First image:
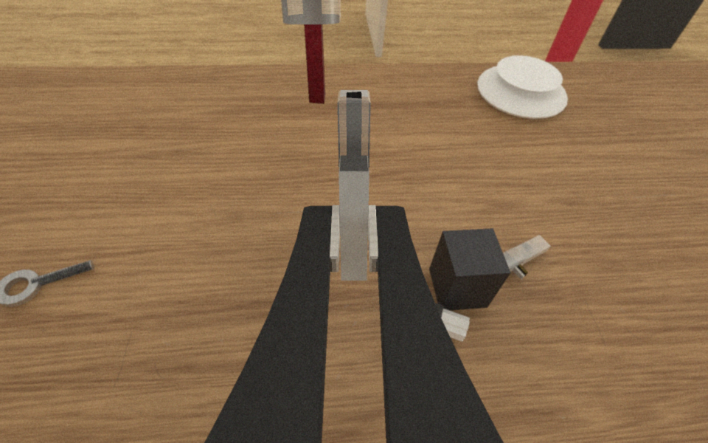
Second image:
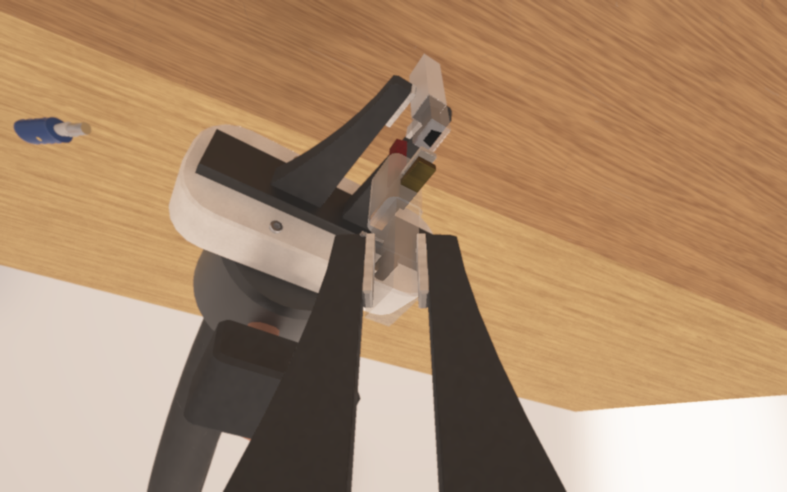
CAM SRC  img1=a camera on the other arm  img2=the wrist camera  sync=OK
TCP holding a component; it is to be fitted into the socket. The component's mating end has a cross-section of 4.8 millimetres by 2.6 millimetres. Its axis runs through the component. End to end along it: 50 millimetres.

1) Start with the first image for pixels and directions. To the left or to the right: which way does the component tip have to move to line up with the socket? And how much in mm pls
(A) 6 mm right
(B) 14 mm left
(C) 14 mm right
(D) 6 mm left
A
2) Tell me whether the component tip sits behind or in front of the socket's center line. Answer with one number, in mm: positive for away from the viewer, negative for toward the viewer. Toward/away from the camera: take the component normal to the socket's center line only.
-6
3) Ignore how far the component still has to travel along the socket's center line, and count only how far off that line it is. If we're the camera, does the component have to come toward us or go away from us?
away from us
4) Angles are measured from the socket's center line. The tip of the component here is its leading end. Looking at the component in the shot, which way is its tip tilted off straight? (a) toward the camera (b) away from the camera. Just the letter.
b
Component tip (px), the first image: [317, 99]
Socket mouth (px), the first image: [353, 94]
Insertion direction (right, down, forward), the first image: [0.00, 0.85, 0.52]
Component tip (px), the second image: [397, 145]
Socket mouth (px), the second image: [431, 137]
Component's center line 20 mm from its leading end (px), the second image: [395, 197]
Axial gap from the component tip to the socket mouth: 1 mm
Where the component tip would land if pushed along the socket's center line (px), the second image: [397, 144]
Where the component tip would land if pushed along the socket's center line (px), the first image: [317, 104]
